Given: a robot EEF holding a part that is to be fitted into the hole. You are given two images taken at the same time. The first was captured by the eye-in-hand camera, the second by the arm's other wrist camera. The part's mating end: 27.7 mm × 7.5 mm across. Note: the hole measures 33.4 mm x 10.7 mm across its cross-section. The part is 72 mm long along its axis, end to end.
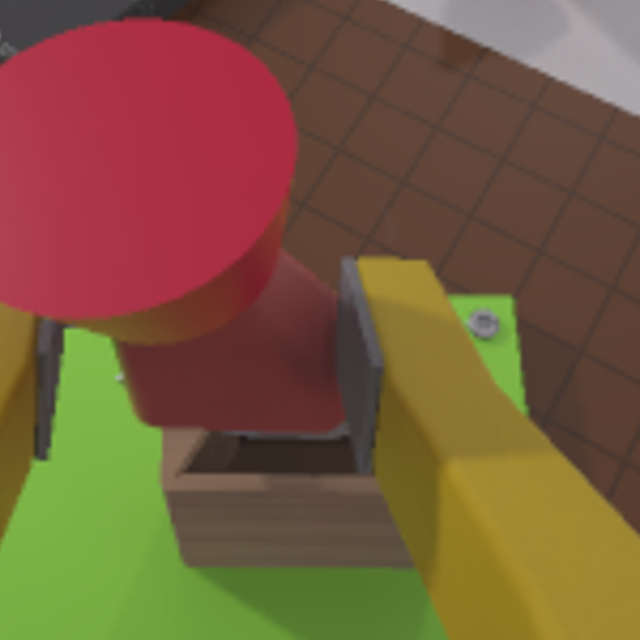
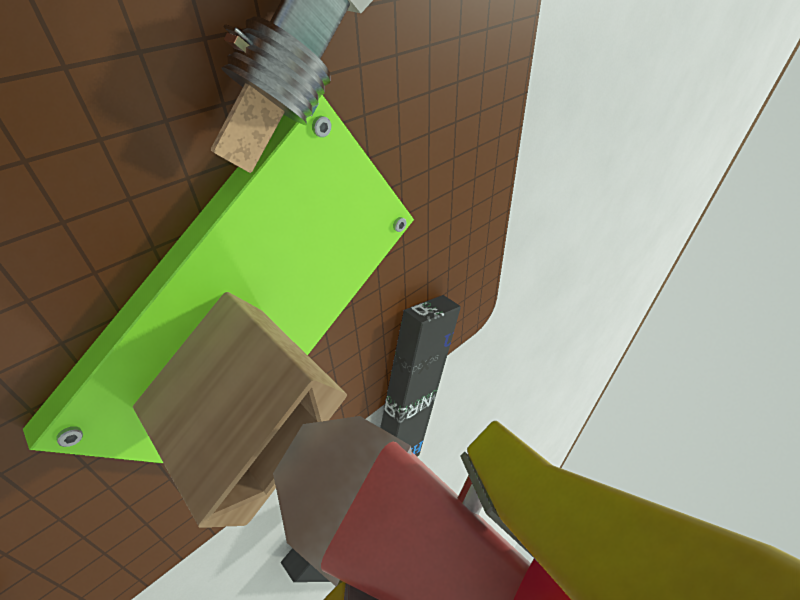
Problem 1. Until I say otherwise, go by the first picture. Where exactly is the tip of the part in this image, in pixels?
(286, 425)
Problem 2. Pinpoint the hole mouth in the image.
(312, 431)
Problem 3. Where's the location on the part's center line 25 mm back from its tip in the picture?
(238, 355)
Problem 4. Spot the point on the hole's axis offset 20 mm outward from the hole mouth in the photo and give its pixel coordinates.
(315, 376)
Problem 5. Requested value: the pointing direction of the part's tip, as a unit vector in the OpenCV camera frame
[0.28, 0.54, 0.79]
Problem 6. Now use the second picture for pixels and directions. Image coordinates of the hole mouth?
(277, 456)
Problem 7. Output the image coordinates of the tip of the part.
(292, 449)
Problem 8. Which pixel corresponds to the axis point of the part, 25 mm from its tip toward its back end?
(376, 510)
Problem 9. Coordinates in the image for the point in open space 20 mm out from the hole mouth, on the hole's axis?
(329, 522)
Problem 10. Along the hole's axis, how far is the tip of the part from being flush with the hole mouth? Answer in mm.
1.9 mm
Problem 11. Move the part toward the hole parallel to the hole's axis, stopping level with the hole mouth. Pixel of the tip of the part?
(287, 444)
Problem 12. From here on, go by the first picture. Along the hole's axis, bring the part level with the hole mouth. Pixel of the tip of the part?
(286, 430)
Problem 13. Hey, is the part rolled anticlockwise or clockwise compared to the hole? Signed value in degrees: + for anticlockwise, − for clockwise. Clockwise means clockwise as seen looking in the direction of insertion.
-6
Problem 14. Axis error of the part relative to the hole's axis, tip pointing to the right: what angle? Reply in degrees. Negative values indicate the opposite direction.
+13
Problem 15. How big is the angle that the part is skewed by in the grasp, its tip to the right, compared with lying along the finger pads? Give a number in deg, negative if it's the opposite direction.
+19
